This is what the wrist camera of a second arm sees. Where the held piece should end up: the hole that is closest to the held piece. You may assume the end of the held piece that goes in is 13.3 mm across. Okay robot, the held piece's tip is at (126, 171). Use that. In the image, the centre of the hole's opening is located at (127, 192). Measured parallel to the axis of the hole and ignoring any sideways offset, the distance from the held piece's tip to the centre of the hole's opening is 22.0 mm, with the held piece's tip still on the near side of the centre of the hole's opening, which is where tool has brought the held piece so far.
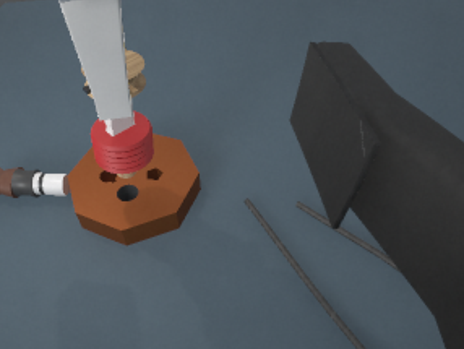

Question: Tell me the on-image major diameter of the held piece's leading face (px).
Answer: 20 px

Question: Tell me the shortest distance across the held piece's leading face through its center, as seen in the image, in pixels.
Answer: 14 px

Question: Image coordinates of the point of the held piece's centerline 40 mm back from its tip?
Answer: (120, 123)

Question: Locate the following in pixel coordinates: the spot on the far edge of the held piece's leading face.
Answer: (124, 164)

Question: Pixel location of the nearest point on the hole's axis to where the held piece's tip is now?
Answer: (121, 171)

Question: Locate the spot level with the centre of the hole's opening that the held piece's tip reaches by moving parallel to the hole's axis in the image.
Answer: (132, 193)

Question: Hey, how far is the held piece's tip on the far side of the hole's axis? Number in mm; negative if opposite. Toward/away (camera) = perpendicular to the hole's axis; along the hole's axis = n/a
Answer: -1.4
